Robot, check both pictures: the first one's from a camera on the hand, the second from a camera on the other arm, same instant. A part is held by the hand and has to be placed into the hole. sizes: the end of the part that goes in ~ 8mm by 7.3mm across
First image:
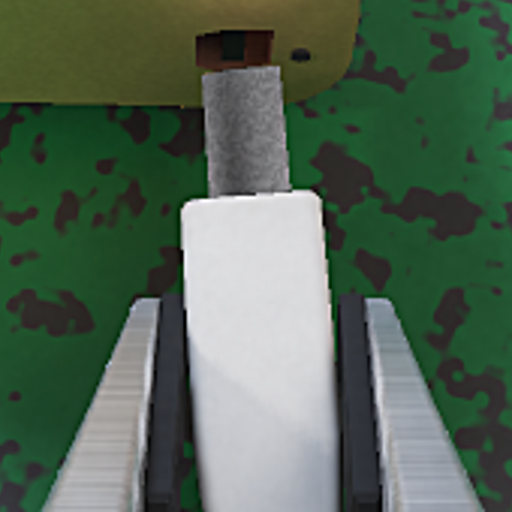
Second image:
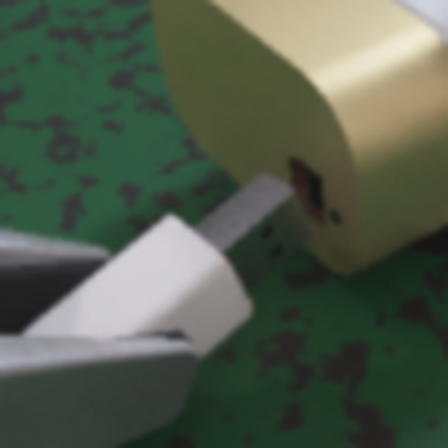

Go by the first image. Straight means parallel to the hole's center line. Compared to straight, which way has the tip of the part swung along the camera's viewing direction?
Toward the camera
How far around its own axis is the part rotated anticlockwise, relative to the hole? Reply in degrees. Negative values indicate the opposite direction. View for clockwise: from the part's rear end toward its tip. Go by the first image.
3
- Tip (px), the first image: (240, 77)
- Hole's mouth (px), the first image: (233, 52)
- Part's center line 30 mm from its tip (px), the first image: (266, 420)
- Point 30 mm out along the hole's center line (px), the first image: (228, 367)
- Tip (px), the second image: (288, 199)
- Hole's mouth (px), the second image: (307, 188)
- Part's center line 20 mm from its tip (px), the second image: (159, 307)
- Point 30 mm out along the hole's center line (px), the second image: (79, 296)
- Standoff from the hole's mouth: 3.1 mm
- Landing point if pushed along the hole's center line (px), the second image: (309, 189)
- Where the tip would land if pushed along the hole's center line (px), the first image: (240, 50)
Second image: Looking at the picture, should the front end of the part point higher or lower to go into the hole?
lower
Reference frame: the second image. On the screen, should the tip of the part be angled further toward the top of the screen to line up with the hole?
No
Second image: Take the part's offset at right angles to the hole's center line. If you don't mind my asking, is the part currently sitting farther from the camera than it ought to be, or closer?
closer
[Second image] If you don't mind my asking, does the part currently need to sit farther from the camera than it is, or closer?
farther
